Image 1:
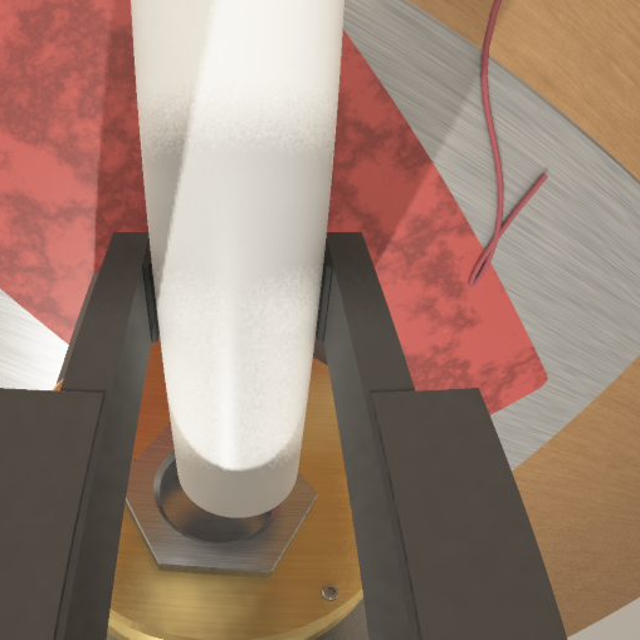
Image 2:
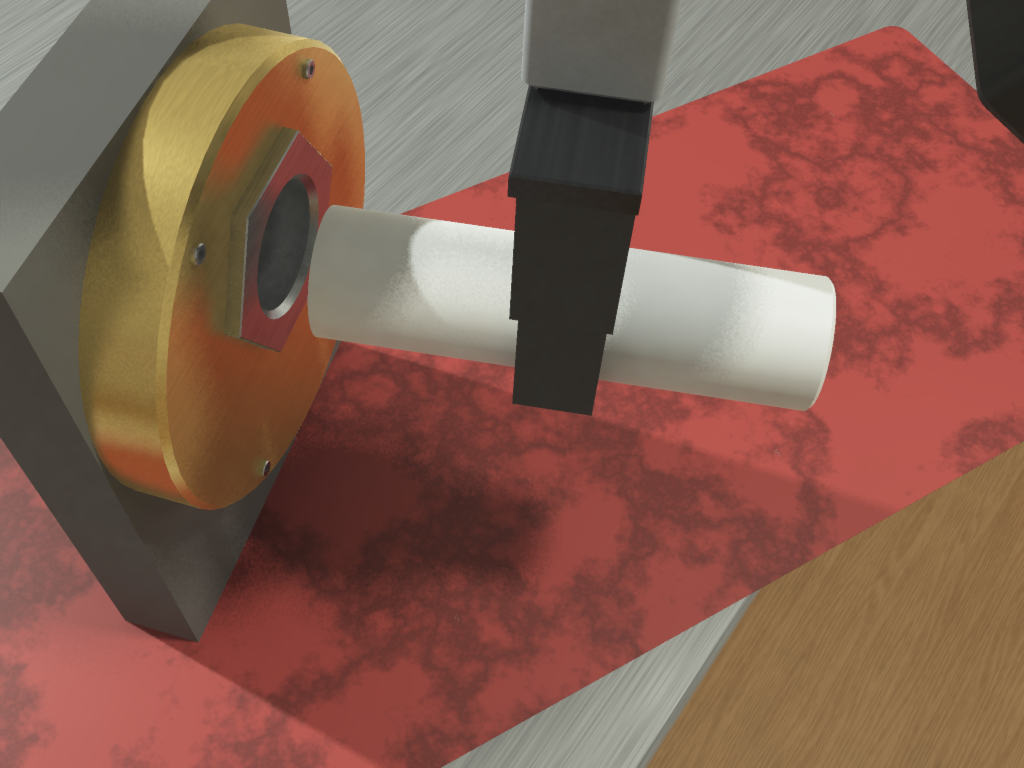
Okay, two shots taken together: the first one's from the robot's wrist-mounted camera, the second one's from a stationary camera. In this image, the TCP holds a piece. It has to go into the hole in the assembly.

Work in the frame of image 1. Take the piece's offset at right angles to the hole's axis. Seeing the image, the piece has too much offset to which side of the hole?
The right

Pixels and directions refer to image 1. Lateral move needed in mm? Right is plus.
-5 mm

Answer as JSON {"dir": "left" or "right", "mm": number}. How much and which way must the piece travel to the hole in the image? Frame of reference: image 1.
{"dir": "left", "mm": 5}

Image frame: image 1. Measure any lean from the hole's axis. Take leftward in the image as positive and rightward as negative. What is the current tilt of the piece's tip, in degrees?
-7°

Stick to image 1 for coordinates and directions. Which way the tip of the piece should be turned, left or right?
It should be turned to the left.

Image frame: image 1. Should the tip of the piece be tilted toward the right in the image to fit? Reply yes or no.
no

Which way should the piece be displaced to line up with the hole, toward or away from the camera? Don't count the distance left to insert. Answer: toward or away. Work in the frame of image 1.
toward

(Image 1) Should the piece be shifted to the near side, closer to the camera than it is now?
Yes
